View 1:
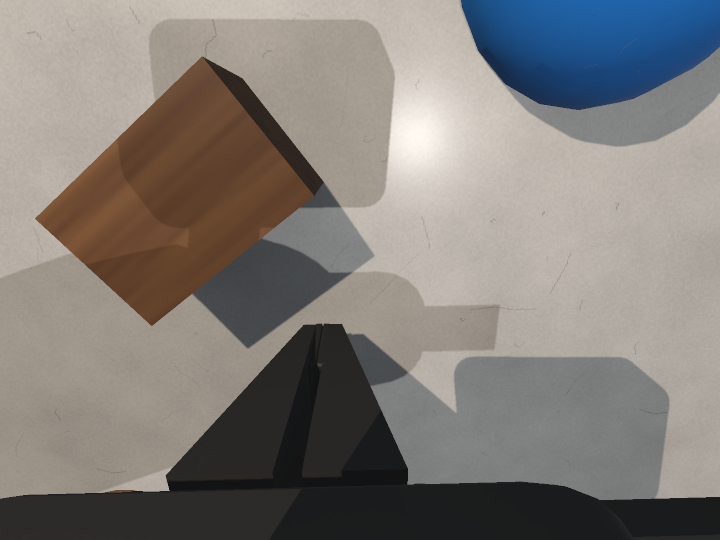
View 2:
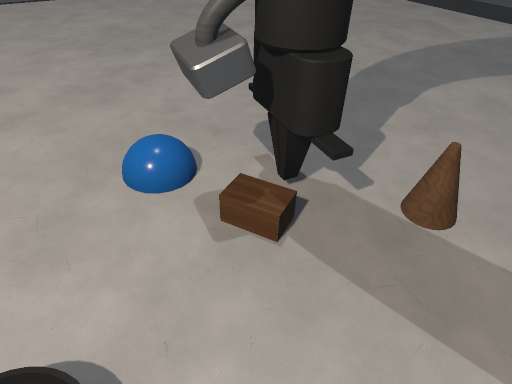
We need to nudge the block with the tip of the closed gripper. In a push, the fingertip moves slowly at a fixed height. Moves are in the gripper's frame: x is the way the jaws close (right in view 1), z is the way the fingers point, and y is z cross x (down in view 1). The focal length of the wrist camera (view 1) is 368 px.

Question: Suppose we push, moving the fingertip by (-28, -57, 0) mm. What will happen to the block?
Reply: It slides, and turns counterclockwise by about 45° (seen from above).
